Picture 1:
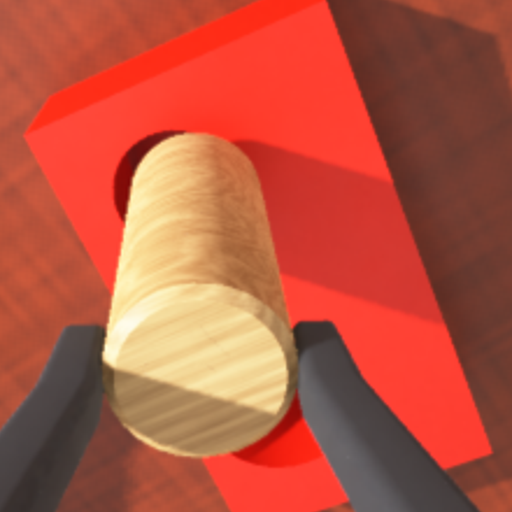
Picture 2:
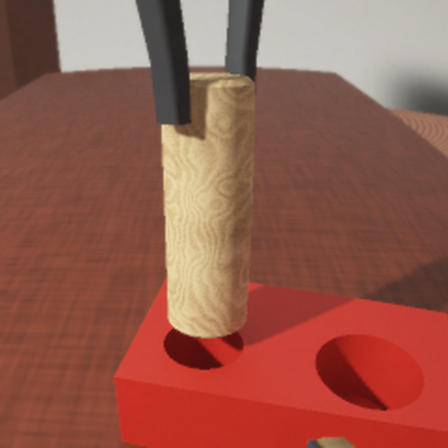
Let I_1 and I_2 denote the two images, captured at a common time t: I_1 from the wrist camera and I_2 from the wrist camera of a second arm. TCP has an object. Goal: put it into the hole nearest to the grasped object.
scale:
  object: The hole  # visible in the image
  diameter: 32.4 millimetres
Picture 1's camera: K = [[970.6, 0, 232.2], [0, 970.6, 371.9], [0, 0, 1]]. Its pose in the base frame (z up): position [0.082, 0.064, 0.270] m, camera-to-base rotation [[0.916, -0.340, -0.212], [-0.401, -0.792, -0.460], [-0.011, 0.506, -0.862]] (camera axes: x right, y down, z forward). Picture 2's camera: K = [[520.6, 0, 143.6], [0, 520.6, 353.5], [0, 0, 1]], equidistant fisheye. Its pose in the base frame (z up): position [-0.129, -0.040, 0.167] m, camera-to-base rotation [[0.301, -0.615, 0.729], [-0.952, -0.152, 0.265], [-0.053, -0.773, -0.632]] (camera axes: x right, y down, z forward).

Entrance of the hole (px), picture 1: [176, 193]
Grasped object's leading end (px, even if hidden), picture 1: [196, 195]
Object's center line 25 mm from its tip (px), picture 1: [197, 230]
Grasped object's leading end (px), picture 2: [207, 319]
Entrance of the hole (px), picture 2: [203, 343]
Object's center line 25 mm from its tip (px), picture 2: [208, 263]
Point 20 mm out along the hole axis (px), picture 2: [204, 301]
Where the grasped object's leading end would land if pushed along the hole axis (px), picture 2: [207, 334]
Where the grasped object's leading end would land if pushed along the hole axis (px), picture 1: [197, 184]
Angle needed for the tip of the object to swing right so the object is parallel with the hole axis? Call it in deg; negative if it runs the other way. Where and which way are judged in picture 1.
2.5
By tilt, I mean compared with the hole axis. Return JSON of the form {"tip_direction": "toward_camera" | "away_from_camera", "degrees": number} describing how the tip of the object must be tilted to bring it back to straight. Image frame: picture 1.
{"tip_direction": "toward_camera", "degrees": 2.9}
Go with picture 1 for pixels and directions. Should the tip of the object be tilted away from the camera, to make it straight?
No
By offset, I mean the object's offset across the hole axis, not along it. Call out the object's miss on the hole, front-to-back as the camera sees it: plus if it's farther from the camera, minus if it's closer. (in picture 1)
-3.1 mm
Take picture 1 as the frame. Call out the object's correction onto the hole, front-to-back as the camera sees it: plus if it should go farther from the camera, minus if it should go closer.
+3.1 mm
